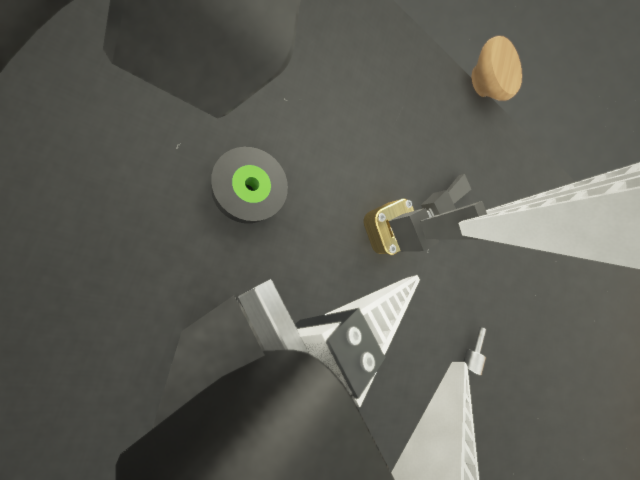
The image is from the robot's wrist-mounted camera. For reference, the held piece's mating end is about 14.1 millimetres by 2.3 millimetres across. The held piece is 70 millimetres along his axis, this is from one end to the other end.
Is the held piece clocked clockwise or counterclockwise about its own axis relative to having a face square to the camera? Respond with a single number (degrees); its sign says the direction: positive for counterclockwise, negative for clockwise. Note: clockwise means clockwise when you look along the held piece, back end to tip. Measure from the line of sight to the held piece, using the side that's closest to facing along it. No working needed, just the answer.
+16
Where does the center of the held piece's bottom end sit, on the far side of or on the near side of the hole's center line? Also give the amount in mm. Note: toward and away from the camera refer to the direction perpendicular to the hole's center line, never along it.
1.2 mm to the far side
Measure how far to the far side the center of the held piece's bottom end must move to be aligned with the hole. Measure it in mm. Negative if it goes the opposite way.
-1.2
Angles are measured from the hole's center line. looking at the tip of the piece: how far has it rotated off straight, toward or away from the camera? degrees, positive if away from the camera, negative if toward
+7°
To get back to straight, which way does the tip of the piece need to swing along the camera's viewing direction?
Toward the camera
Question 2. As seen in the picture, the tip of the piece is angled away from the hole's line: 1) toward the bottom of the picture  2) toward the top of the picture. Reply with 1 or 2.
1
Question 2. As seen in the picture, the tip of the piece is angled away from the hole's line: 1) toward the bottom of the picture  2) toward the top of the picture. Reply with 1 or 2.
1
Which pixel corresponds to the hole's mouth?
(390, 228)
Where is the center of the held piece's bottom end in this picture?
(393, 233)
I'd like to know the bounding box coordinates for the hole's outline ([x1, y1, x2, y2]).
[386, 220, 393, 237]
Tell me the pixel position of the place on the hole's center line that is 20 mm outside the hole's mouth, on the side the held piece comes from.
(410, 227)
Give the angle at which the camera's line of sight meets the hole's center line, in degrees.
43
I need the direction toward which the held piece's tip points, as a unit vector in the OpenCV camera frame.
[-0.32, 0.07, 0.95]
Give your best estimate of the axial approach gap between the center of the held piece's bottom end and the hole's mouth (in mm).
2.4
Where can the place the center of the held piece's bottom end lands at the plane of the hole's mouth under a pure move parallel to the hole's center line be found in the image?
(391, 233)
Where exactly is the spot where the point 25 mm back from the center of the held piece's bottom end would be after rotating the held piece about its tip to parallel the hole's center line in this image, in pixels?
(421, 232)
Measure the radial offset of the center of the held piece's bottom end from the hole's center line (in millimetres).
4.2
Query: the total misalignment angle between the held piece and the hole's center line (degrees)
8
